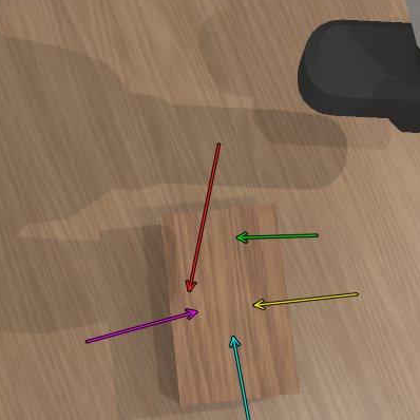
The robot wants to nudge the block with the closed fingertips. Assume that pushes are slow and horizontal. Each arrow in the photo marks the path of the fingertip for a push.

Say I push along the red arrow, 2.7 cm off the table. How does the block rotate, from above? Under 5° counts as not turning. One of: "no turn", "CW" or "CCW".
CCW
